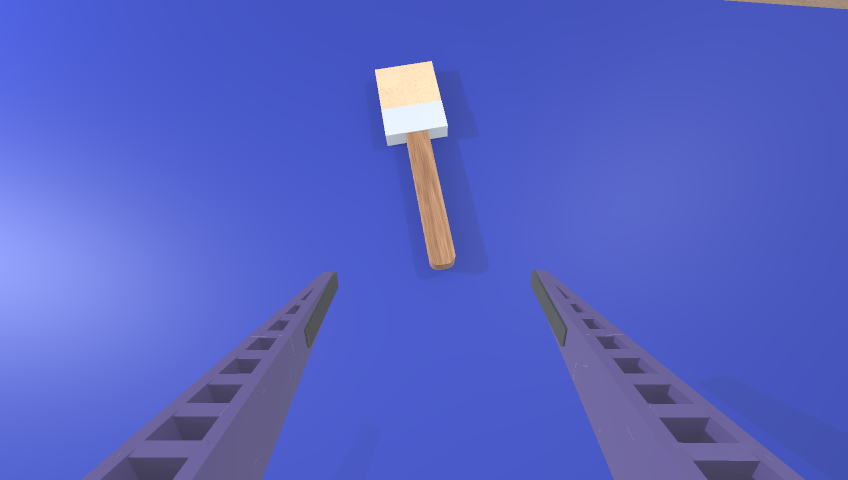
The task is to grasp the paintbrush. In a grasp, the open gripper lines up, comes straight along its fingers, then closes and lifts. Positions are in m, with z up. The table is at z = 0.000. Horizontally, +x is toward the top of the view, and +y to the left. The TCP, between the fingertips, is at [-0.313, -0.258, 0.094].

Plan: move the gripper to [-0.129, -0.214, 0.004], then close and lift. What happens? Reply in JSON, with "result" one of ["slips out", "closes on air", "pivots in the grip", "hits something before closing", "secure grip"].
{"result": "hits something before closing"}

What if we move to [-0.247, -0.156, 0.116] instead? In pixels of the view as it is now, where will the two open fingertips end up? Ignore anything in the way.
[109, 122] and [292, 119]

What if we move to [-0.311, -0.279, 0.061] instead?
[394, 292] and [556, 291]

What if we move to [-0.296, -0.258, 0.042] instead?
[363, 275] and [505, 273]

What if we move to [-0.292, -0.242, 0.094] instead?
[306, 234] and [489, 232]

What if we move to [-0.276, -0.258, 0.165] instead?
[282, 80] and [584, 73]

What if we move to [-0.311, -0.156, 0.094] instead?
[106, 276] and [292, 274]

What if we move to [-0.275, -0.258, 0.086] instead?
[348, 208] and [518, 205]

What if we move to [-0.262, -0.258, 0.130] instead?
[325, 127] and [541, 122]
